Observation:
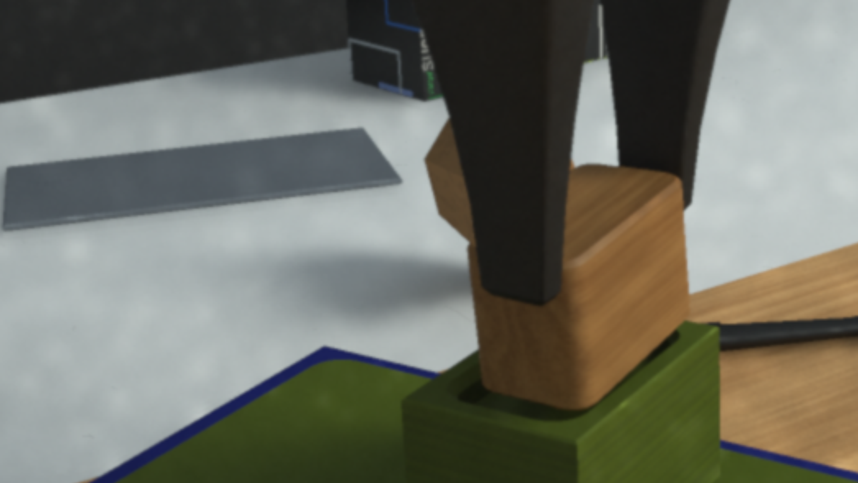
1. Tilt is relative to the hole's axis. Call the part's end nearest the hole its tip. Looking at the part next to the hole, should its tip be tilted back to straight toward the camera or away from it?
Its tip should be tilted back toward the camera.

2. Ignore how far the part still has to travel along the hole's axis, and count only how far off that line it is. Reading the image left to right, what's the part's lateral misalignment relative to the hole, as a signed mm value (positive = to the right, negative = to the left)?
+3.4 mm

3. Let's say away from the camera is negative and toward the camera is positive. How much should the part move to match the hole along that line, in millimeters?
-1.7 mm

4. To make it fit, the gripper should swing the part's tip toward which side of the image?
Left
